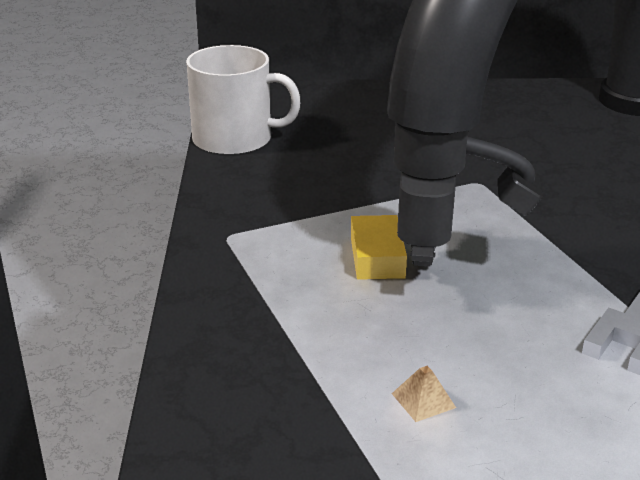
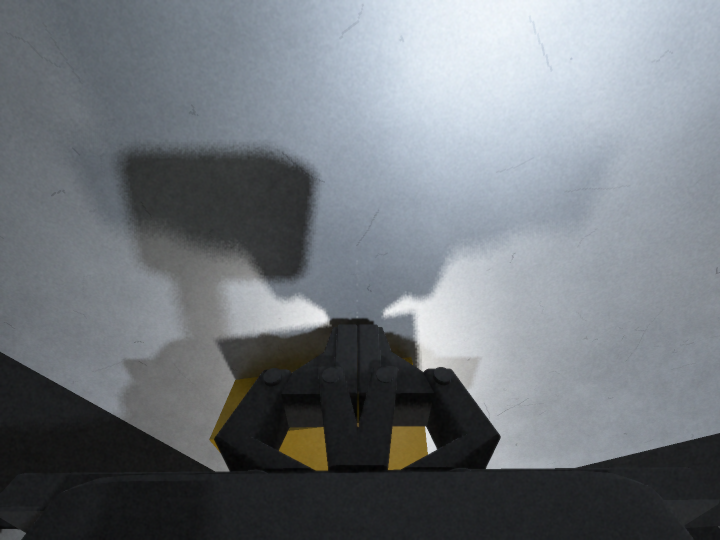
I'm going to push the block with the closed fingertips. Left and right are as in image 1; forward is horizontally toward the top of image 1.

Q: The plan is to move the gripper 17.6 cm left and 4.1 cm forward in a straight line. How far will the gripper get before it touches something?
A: About 0.4 cm
